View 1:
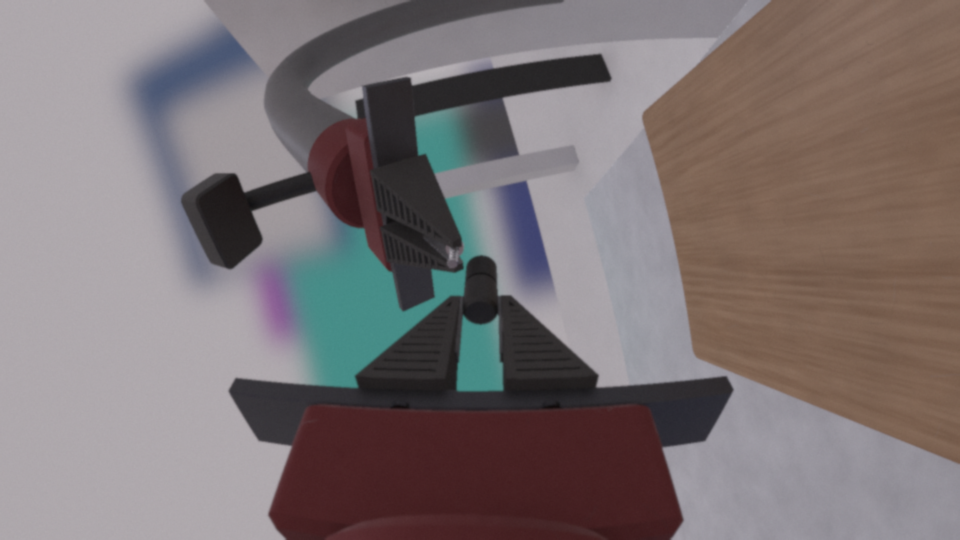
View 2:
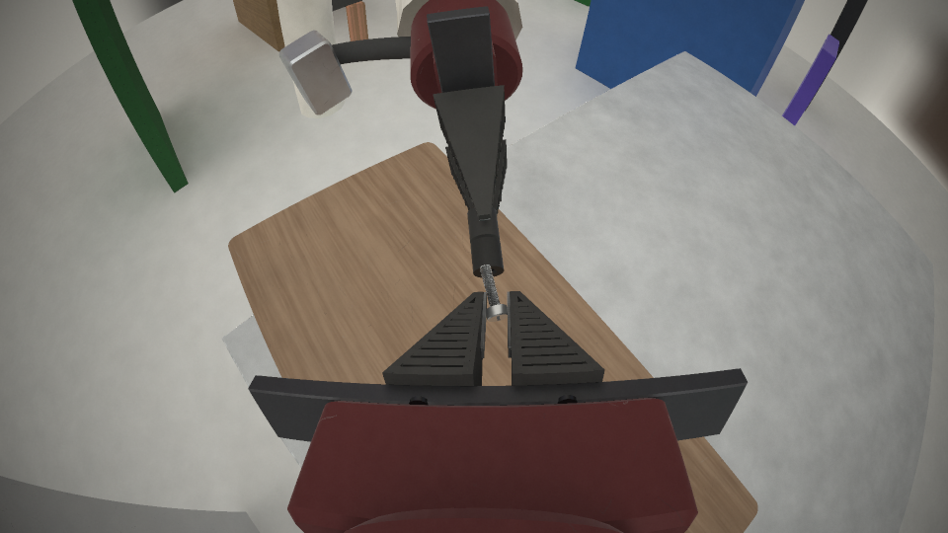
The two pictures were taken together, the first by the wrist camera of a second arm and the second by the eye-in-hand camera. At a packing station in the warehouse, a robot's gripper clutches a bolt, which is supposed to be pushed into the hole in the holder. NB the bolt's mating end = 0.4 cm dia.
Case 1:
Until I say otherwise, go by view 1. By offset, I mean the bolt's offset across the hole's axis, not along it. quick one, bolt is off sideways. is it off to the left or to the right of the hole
to the left
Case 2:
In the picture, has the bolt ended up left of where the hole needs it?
Yes
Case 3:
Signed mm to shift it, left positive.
-11 mm
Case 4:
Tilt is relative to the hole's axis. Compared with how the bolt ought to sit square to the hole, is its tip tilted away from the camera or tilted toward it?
Toward it
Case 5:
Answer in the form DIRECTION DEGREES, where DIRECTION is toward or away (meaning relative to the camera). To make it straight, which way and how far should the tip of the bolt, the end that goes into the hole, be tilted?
away 8
